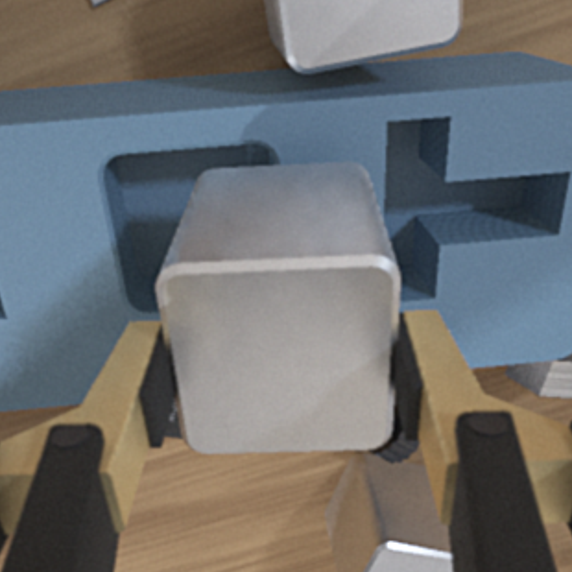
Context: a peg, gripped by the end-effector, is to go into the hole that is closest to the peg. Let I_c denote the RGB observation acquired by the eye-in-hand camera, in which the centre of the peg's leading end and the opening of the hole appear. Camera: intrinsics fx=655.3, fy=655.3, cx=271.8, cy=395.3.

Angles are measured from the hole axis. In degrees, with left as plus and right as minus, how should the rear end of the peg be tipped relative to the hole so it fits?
-6°
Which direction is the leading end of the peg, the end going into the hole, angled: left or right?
right
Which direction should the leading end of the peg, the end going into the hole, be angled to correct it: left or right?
left
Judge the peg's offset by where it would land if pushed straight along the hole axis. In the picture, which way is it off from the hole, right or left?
right
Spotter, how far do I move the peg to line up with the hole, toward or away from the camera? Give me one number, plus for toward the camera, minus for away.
+2.1 mm
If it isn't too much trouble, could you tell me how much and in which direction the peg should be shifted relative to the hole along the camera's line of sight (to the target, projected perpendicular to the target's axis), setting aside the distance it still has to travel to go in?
2.1 mm toward the camera
